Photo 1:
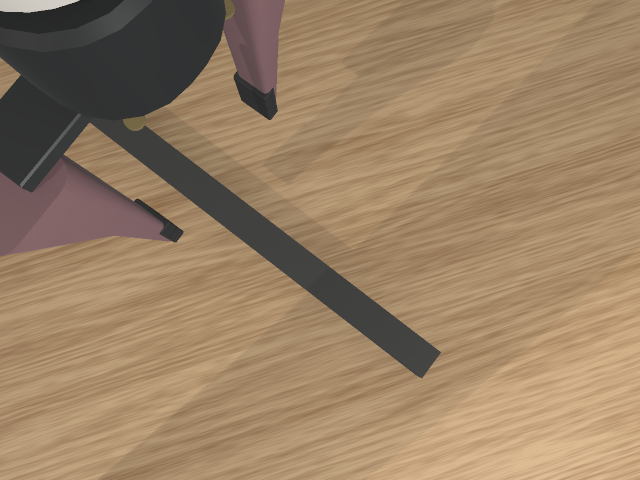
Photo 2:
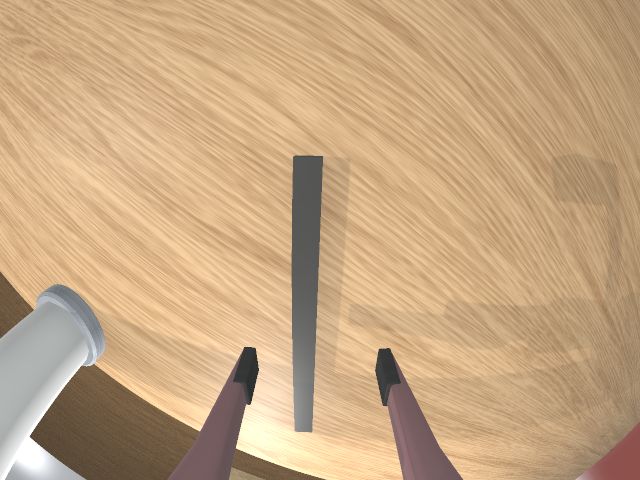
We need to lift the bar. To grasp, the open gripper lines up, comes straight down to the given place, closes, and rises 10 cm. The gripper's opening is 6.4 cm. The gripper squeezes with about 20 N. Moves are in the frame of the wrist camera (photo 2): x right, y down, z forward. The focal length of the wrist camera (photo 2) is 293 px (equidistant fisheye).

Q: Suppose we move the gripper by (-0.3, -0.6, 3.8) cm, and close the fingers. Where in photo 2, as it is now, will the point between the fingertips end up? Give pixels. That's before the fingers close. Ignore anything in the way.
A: (313, 330)

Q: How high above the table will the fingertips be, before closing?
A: 2.6 cm

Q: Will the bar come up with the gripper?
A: No.
